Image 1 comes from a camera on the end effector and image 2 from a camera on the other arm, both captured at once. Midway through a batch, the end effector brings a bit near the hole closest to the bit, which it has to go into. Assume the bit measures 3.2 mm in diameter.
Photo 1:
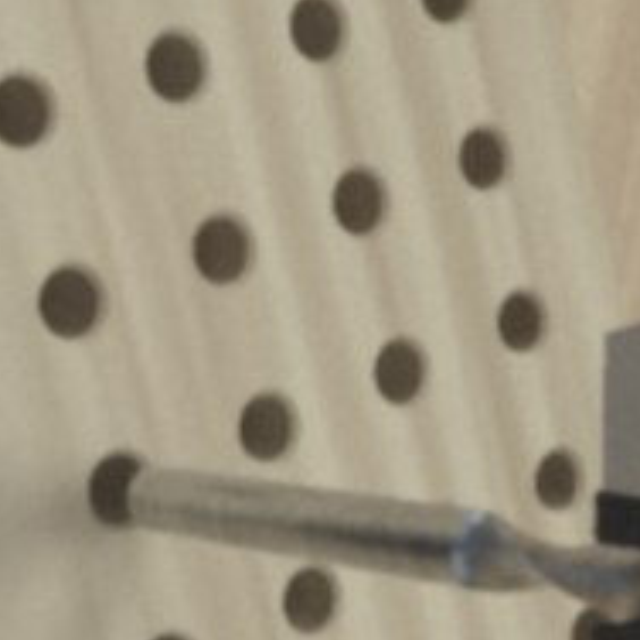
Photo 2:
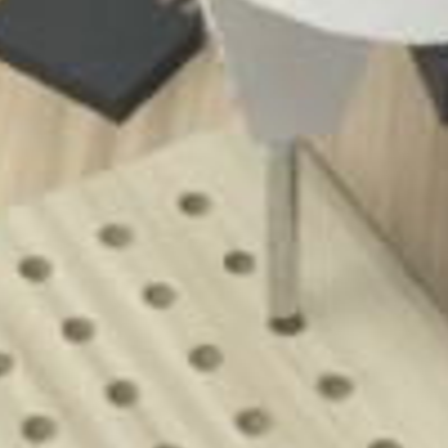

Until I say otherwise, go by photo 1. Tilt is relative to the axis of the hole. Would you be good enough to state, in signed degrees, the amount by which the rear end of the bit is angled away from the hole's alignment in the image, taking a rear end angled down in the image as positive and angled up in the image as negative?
+2°
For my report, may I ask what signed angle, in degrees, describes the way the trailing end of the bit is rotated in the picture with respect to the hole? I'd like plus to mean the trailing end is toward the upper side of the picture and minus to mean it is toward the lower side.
-2°
